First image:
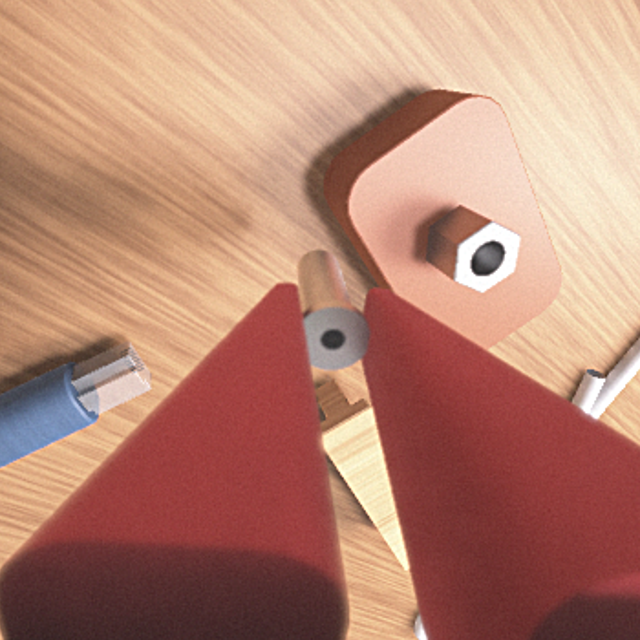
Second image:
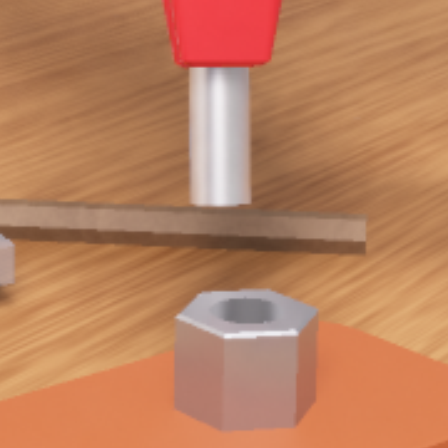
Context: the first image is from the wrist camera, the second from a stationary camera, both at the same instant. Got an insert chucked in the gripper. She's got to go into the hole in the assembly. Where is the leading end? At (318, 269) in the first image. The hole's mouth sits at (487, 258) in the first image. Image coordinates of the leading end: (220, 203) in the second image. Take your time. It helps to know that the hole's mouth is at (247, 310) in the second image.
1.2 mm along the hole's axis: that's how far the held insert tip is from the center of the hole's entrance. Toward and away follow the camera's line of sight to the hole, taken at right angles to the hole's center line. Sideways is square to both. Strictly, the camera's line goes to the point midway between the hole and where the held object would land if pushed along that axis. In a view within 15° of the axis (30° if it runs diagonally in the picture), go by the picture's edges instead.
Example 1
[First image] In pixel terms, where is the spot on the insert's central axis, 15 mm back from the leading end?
(326, 306)
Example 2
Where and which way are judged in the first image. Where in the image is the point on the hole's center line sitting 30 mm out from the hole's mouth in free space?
(606, 331)
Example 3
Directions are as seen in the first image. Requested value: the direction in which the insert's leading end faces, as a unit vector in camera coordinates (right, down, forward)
[0.01, -0.41, 0.91]
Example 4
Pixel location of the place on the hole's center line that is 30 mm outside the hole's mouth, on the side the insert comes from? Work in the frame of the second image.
(253, 64)
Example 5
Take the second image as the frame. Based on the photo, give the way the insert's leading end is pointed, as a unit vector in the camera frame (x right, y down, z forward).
[0.01, 1.00, -0.04]
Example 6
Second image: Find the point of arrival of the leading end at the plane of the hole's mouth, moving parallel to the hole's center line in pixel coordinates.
(220, 211)
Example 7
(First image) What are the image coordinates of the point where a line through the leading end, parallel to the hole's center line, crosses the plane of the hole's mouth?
(316, 266)
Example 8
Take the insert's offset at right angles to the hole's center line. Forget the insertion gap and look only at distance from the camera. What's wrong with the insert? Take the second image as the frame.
Too far from the camera.
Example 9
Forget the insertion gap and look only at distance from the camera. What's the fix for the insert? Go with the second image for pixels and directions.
Move it toward the camera.
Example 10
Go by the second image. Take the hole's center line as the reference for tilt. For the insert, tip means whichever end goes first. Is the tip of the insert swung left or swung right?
It's swung right.
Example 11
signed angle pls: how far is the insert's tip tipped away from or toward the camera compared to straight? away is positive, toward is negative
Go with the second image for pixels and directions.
-14°
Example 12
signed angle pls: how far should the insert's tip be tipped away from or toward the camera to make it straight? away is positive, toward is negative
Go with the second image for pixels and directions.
+14°
